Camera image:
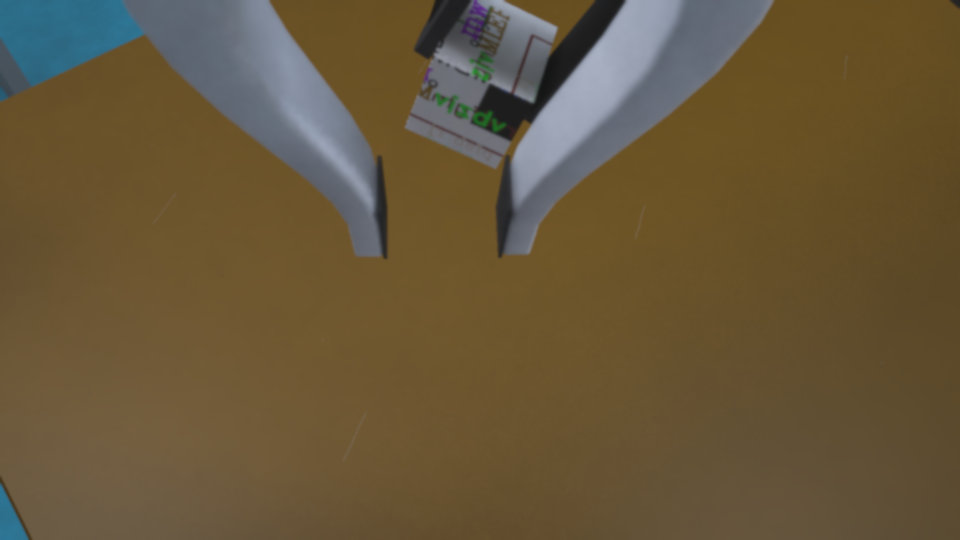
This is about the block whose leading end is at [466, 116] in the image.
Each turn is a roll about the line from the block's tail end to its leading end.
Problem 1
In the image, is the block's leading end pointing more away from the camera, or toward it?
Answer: toward
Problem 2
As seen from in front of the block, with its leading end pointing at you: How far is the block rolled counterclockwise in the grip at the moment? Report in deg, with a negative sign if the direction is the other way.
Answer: +10
